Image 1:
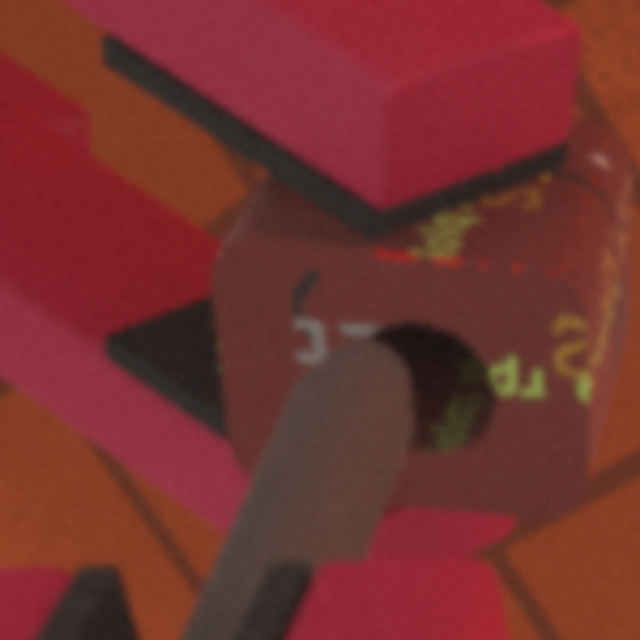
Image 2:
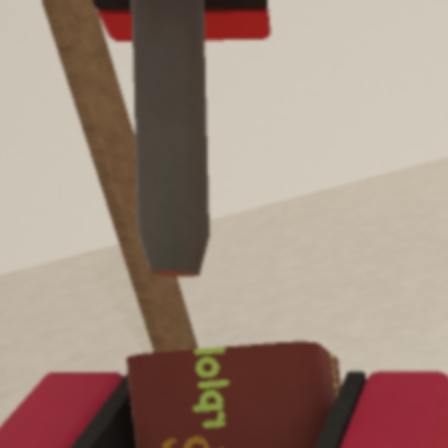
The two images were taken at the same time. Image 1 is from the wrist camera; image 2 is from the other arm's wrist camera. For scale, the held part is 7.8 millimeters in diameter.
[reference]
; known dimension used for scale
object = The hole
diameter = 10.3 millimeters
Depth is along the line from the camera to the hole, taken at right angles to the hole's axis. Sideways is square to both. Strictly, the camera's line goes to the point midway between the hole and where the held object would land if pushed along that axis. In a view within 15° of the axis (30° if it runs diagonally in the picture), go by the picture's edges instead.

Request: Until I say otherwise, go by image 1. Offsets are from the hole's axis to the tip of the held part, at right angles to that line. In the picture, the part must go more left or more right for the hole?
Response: More right

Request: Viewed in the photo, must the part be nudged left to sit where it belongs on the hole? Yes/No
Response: No

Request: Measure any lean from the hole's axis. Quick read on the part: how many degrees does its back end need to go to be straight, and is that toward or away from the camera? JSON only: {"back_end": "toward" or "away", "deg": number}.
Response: {"back_end": "toward", "deg": 5}

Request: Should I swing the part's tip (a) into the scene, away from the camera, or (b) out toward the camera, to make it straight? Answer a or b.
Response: a

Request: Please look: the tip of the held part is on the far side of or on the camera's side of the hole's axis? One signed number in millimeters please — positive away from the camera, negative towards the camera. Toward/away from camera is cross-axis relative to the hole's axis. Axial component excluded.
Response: -5.7
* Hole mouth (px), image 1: (421, 390)
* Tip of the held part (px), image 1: (368, 374)
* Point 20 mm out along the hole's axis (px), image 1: (363, 536)
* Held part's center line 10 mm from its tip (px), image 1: (332, 460)
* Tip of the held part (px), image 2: (175, 273)
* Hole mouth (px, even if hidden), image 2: (246, 359)
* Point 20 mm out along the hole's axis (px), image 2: (227, 193)
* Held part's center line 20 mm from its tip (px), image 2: (170, 102)
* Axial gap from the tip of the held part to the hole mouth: 10.6 mm
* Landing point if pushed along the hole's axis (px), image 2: (185, 363)
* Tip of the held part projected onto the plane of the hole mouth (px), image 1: (399, 304)
